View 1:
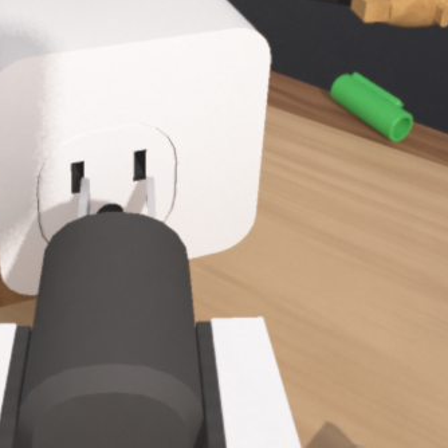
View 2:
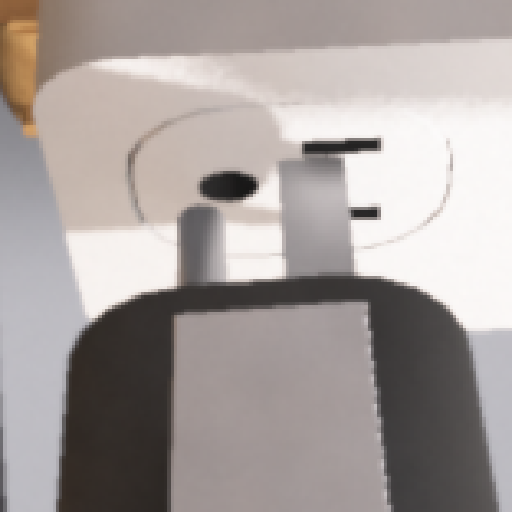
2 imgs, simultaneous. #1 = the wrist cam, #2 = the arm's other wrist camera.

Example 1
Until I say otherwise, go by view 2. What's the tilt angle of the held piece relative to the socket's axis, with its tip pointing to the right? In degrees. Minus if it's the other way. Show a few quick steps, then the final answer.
Tip at (262, 214)
10 mm back along its center line: (265, 289)
If it were straight, that would be at (265, 308)
The difference has a component of 0.7 px to the right
At about 10.8 px/mm, that's 0.7 / 10.8 = 0.1 mm
Its tail end leans asin(0.1 / 10) = 1° that way, so its tip points to the left
So: -1
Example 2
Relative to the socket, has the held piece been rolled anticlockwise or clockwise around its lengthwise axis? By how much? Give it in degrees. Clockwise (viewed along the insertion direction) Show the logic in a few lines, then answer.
Across its tip, its midline runs from (177, 220) to (346, 207)
Matched to the socket, that would run from (177, 218) to (346, 209)
So it's rolled about 1° anticlockwise
So: 1° anticlockwise
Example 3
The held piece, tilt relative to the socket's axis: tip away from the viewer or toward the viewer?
Away
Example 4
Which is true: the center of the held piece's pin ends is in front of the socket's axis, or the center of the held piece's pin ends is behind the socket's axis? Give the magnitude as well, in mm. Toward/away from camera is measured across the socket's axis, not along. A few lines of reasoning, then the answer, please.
View 2: tip at (262, 214), socket at (289, 184)
View 1: tip at (119, 209), socket at (109, 192)
Let g be the gap along the axis, d the offset away from view 2's camera, and s the offset to the right in view 2
s ≈ -2.8 mm
In view 2 it looks 2.8 mm out along the axis: 0.86 g + 0.51 d = 2.8
In view 1 it looks 0.5 mm across the axis (right is positive): 0.95 d + 0.3 s = 0.5
Solving: g = 2.4 mm, d = 1.4 mm
So: 1.4 mm behind
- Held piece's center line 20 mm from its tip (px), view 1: (117, 289)
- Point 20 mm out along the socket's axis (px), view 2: (299, 376)
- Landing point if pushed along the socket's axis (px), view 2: (261, 192)
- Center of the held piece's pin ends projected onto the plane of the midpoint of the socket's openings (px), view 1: (116, 201)
